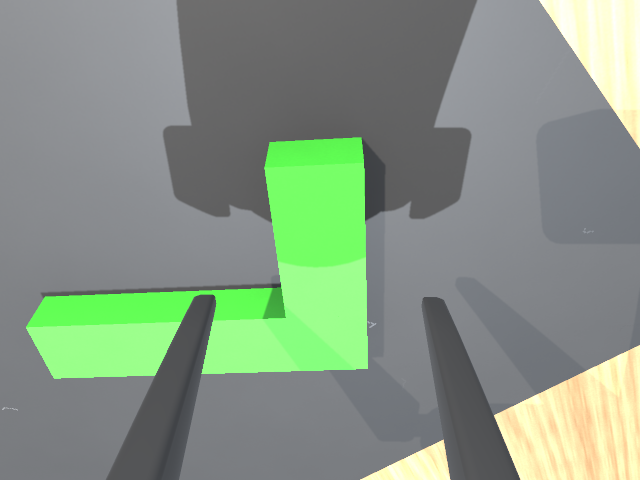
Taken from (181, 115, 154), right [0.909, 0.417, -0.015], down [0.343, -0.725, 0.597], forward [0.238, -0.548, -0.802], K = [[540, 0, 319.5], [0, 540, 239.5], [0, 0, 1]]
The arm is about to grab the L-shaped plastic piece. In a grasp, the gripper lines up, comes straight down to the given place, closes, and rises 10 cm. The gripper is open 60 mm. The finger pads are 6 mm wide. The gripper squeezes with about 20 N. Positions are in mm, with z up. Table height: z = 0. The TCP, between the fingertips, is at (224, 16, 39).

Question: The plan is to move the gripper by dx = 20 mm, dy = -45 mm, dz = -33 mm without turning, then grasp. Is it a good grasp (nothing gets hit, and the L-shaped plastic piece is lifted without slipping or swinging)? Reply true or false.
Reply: false
